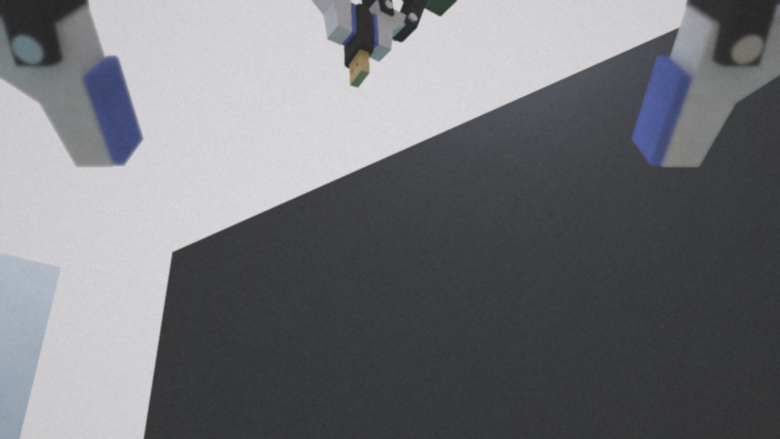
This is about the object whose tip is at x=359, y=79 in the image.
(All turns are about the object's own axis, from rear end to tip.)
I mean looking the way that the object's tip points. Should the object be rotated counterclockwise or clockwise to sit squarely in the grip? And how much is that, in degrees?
counterclockwise, 7°
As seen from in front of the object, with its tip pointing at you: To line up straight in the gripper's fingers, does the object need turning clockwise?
yes
